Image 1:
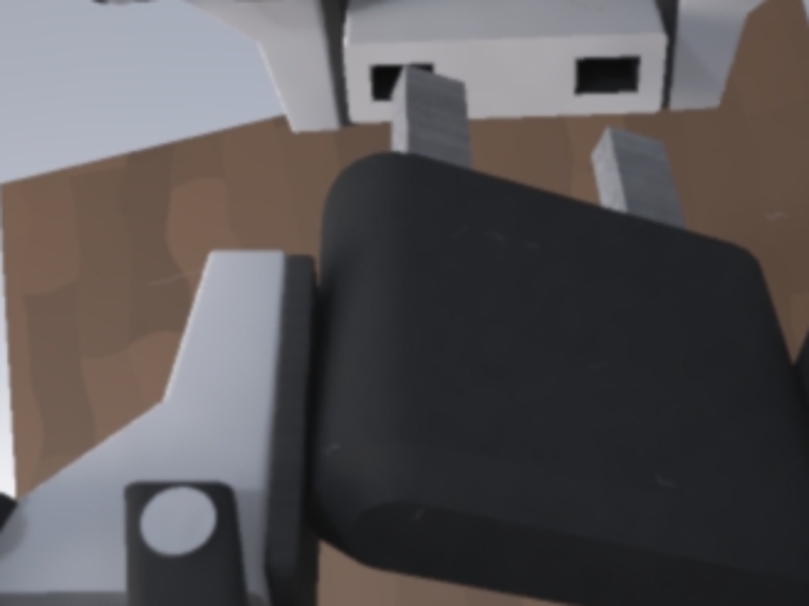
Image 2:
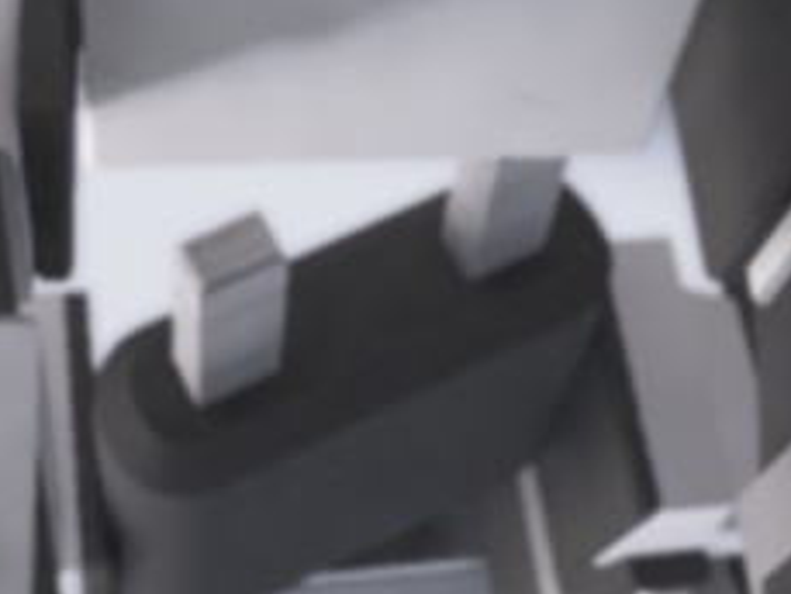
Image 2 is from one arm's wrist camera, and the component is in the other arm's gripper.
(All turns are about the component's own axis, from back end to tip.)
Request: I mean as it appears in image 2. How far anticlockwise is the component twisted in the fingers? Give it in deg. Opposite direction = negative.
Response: 19
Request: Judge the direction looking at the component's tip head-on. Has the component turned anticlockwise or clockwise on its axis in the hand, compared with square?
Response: Anticlockwise
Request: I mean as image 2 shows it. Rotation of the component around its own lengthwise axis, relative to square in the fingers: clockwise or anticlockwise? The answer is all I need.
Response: Anticlockwise
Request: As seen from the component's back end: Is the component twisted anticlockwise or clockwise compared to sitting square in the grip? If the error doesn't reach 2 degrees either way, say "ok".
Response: Clockwise
